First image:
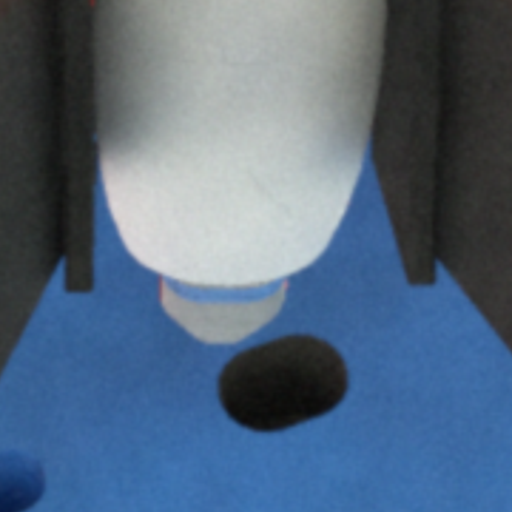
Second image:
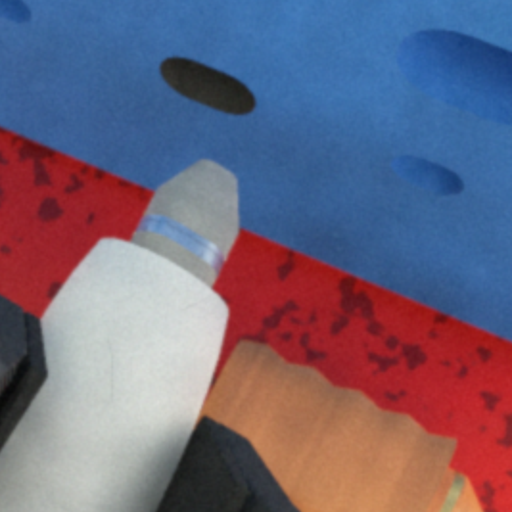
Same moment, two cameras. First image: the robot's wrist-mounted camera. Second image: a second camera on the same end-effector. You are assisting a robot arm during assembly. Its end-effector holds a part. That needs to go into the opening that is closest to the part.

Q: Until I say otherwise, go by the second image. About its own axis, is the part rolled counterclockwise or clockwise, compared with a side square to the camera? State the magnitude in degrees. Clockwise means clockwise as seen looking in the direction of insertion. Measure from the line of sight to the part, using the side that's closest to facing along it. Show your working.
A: Across its tip, its midline runs from [198, 160] to [235, 183]
Square to the camera, that would run from [197, 162] to [236, 181]
So it's rolled about 14° clockwise
So: 14 deg clockwise
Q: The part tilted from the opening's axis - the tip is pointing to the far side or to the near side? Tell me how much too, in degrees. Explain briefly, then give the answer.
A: If it were straight, the part would be seen about 64° from end-on
It's seen about 63° from end-on
Its tail end leans 64 - 63 = 1° to the near side, so its tip points to the far side
So: 1 deg to the far side
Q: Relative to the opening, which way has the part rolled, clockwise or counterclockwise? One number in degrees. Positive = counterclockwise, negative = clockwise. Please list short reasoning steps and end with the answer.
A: Across its tip, its midline runs from [198, 160] to [235, 183]
Matched to the opening, that would run from [196, 163] to [237, 180]
So it's rolled about 21° clockwise
So: -21
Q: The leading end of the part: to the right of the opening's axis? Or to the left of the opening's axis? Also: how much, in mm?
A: 5.5 mm right
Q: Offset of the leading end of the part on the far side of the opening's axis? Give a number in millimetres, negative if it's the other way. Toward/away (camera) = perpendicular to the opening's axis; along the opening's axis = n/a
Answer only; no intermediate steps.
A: 2.3
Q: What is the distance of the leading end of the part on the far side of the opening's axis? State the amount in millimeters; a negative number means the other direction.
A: 2.3
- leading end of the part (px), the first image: [220, 325]
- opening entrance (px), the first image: [283, 382]
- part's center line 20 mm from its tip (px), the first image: [228, 195]
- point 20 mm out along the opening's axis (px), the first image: [294, 259]
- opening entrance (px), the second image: [207, 86]
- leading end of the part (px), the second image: [217, 172]
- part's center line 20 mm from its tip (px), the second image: [145, 316]
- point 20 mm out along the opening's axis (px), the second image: [135, 228]
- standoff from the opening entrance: 8.2 mm
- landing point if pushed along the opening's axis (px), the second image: [244, 115]
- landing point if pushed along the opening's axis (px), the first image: [218, 373]
